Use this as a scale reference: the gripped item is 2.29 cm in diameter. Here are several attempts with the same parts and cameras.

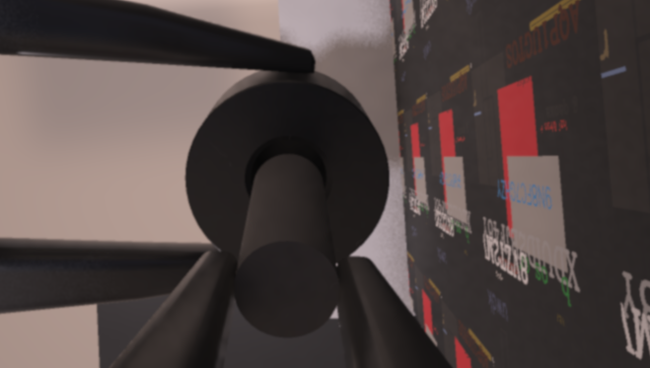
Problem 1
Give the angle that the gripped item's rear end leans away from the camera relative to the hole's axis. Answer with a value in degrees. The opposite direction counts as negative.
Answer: 0

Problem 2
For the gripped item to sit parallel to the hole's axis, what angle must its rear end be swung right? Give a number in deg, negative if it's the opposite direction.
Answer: 0
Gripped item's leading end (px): (288, 188)
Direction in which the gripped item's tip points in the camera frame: [0.03, -0.23, 0.97]

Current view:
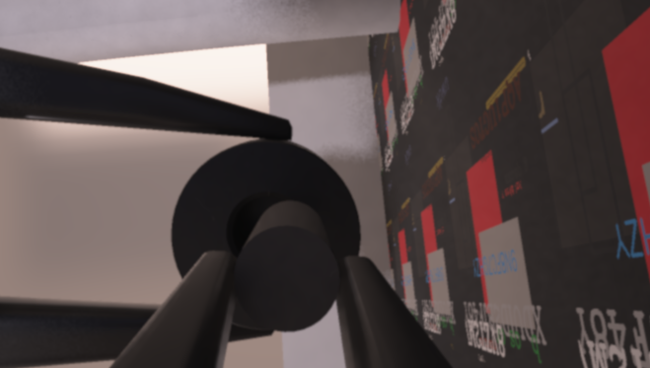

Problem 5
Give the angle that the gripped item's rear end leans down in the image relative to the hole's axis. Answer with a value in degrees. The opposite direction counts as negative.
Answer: -3

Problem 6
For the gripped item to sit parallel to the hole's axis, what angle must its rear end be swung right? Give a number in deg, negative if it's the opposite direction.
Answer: 1
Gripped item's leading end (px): (290, 235)
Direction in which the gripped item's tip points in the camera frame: [0.04, 0.03, 1.00]

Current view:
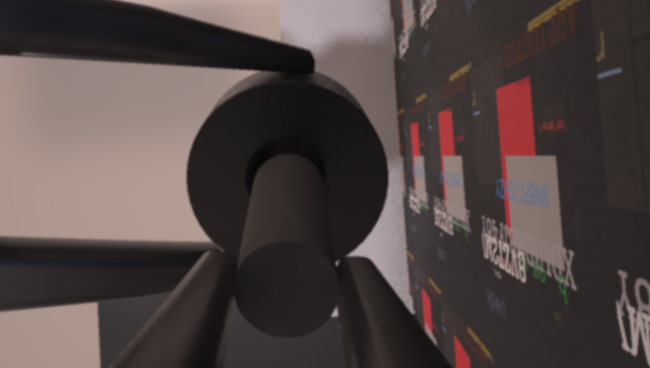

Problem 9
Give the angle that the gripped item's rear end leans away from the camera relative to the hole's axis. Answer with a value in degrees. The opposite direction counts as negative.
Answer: 0

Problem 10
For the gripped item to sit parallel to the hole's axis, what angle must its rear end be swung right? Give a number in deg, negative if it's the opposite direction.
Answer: 0
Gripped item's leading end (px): (288, 188)
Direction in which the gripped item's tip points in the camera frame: [0.03, -0.23, 0.97]
